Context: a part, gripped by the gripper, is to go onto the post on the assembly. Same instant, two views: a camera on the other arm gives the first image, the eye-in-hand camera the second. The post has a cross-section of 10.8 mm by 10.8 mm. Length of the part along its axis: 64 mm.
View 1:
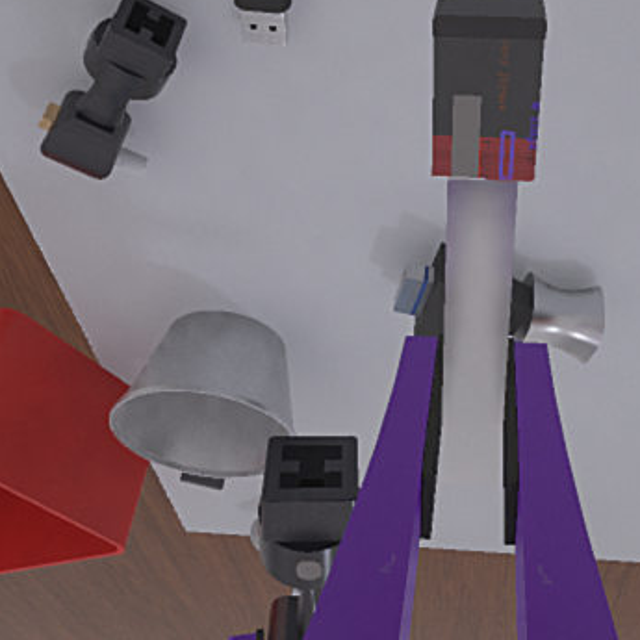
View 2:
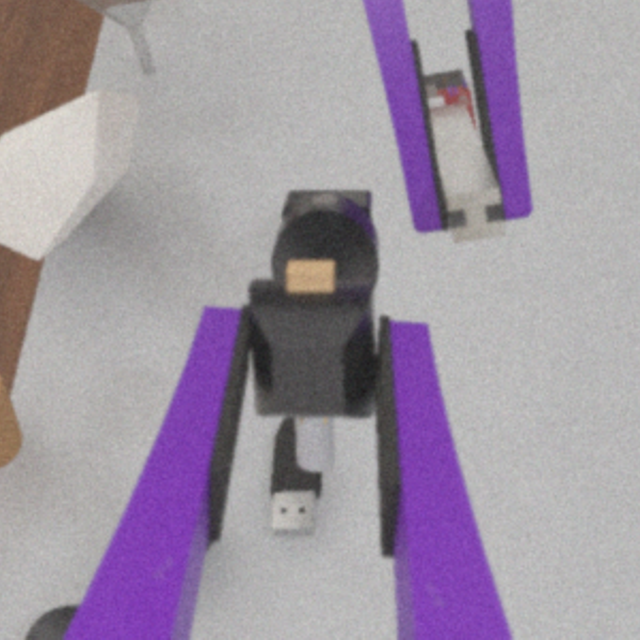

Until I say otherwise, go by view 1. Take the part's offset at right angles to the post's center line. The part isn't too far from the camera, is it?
Yes, it is.
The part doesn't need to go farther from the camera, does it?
No, it doesn't.
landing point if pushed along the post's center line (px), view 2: [330, 228]
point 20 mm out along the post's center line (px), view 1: [467, 539]
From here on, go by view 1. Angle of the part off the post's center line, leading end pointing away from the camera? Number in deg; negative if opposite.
2
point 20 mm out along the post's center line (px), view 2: [489, 255]
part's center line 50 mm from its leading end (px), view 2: [314, 339]
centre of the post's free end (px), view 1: [470, 464]
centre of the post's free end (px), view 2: [476, 215]
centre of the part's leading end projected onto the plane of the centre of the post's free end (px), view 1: [311, 463]
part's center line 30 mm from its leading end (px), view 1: [312, 579]
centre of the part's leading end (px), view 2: [330, 229]
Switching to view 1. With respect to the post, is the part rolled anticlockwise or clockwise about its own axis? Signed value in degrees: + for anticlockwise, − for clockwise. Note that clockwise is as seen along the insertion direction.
-8
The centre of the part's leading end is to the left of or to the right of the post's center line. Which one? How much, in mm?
left, 30.3 mm
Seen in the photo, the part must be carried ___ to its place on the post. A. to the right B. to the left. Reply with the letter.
A
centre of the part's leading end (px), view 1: [311, 466]
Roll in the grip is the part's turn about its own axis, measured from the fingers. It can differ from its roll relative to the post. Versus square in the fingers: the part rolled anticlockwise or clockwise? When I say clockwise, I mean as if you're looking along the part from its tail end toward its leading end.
anticlockwise
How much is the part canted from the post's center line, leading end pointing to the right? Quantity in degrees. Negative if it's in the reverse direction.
2
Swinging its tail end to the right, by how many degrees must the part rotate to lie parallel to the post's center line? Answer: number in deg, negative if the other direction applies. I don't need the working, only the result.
2
